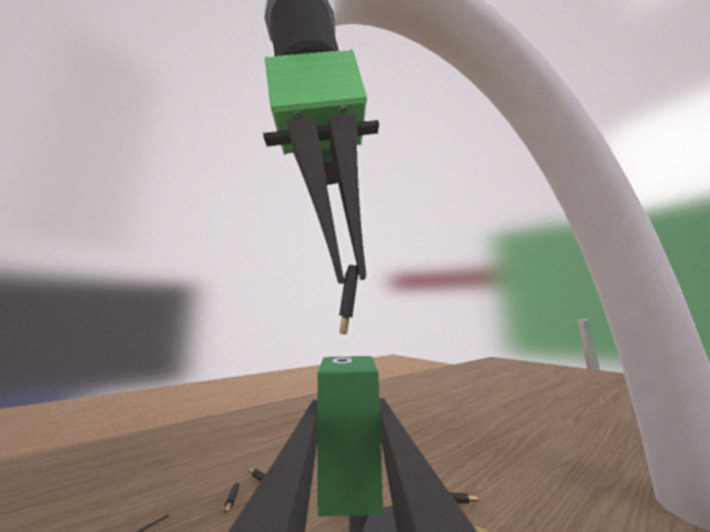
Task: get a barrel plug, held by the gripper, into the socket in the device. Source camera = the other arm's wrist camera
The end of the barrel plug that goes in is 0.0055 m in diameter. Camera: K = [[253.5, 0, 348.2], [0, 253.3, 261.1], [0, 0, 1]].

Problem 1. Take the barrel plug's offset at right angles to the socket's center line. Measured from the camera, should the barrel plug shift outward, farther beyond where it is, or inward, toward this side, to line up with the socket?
Inward
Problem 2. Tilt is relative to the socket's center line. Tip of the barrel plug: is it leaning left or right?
Left.
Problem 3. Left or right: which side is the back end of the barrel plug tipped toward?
Right
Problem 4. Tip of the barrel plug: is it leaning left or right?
Left.
